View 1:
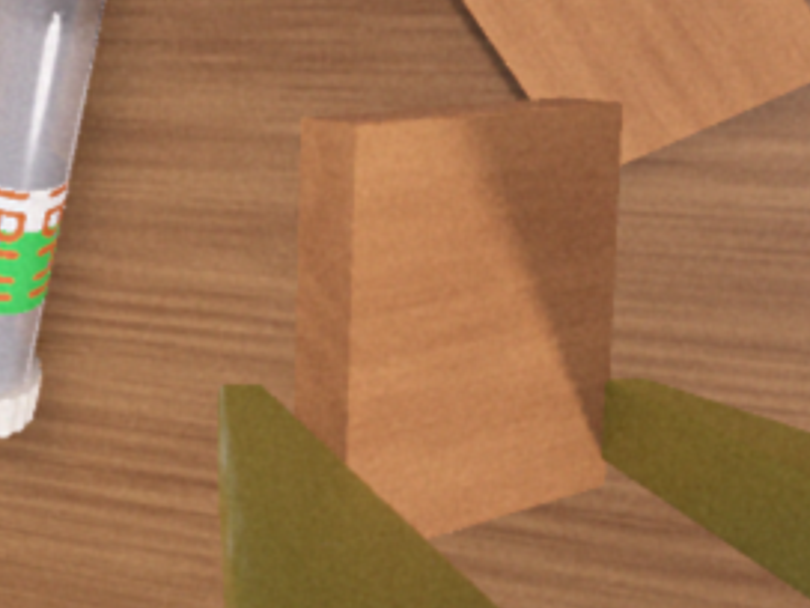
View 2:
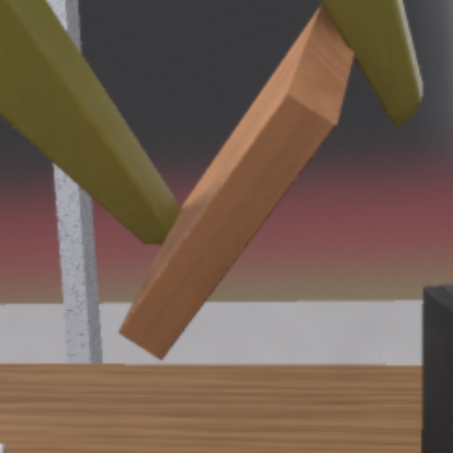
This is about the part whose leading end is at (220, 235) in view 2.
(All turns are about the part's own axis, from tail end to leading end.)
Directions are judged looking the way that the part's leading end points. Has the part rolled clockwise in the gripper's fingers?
yes
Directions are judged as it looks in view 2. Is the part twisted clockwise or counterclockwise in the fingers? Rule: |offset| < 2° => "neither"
counterclockwise
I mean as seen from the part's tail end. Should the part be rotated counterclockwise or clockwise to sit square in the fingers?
counterclockwise
